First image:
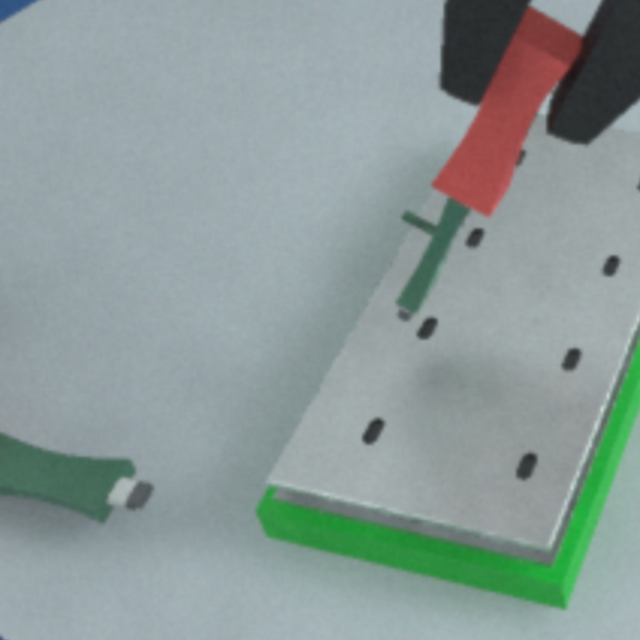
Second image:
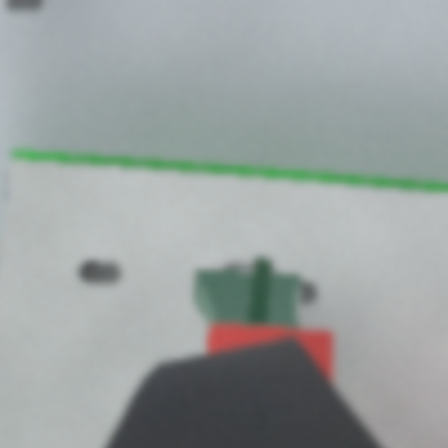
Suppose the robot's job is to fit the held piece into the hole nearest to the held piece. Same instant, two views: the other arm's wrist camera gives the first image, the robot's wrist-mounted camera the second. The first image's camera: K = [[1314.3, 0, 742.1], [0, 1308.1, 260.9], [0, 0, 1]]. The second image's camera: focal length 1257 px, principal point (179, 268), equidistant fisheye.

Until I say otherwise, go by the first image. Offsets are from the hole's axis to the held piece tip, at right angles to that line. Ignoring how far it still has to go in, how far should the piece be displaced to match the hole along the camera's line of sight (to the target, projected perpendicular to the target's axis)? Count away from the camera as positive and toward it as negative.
+3.9 mm
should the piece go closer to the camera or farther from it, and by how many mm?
farther from the camera, 3.9 mm
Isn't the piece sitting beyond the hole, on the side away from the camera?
No
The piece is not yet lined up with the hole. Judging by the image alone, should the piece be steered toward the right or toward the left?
Toward the right
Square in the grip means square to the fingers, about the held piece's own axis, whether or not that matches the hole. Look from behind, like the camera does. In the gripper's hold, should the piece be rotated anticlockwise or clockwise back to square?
It should be rotated anticlockwise by 15 degrees.
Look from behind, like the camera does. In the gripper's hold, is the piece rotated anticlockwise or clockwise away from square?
It's rotated clockwise by 15 degrees.
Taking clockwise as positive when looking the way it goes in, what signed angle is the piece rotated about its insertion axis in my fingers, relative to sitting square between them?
15°
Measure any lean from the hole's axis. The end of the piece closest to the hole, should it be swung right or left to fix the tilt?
It should be swung right.
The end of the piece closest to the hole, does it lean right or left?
It leans left.
